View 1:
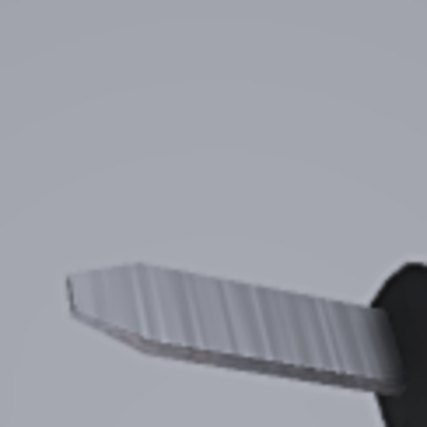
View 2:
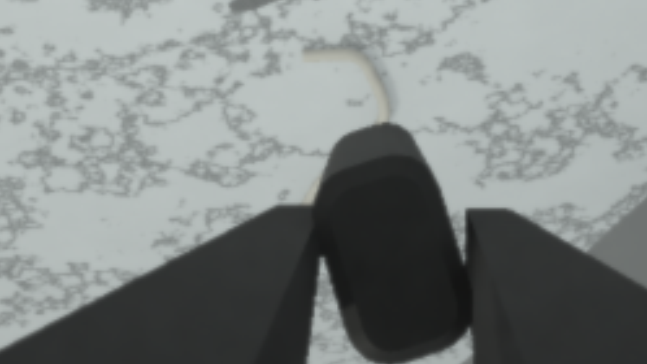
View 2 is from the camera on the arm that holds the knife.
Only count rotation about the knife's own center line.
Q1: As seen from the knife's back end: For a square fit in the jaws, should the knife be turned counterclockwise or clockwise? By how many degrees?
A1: clockwise, 18.7 deg
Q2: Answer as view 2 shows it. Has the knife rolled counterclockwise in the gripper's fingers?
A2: yes
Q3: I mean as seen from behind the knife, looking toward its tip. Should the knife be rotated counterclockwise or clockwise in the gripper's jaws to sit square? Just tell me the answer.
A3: clockwise
